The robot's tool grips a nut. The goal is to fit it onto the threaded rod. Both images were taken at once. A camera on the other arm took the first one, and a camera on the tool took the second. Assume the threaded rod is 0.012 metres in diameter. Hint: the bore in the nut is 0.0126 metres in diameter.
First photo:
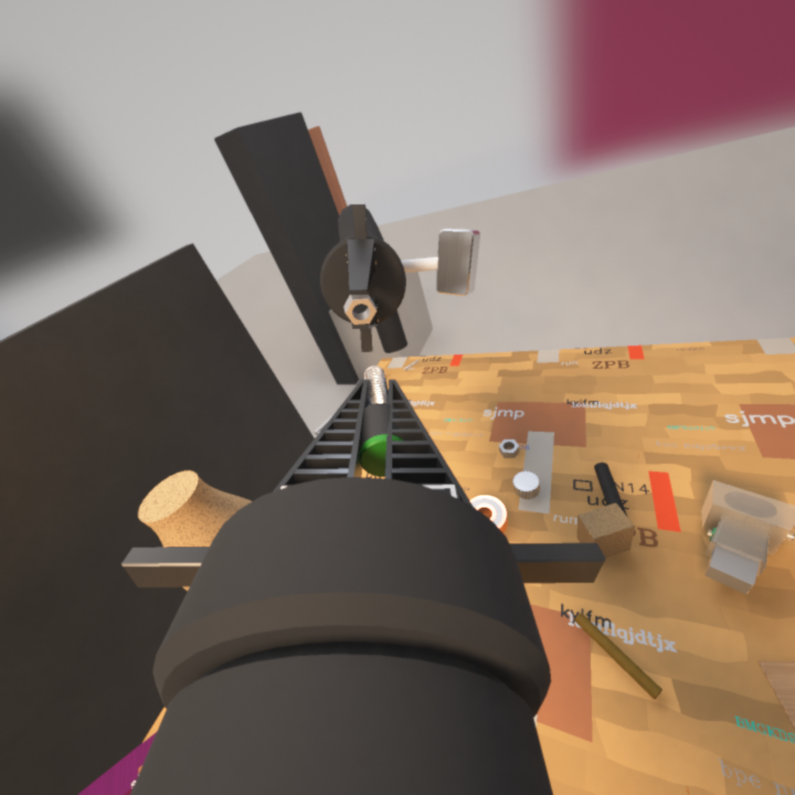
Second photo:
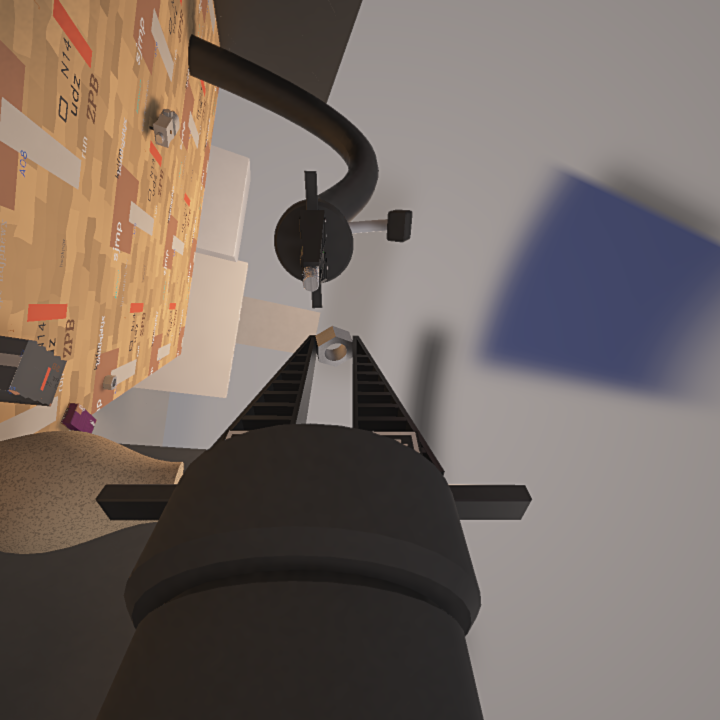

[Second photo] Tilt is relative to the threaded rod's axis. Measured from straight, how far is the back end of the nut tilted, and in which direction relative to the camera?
5°, away from the camera

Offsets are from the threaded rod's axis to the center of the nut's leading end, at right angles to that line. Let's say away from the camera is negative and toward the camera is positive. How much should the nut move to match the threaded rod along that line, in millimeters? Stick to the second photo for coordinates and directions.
+5 mm

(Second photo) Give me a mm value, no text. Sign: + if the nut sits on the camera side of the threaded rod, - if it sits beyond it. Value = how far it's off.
-5

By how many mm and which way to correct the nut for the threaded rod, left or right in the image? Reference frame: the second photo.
13 mm left

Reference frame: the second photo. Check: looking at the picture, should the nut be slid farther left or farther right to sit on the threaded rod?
Farther left

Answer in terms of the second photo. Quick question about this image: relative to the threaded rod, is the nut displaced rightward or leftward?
It's displaced rightward.

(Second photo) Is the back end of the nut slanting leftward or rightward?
It slants rightward.

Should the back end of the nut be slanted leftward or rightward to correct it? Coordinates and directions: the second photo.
It should be slanted leftward.
